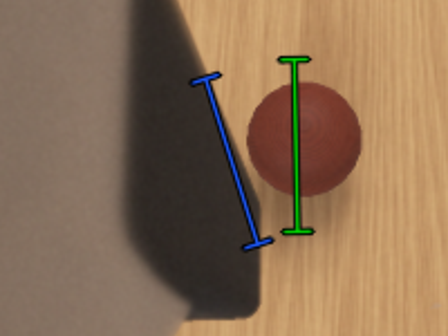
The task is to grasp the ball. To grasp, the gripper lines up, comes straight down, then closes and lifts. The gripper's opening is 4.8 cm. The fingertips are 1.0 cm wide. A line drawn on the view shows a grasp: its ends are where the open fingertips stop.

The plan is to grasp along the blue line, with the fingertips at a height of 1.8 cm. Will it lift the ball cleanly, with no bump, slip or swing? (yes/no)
no
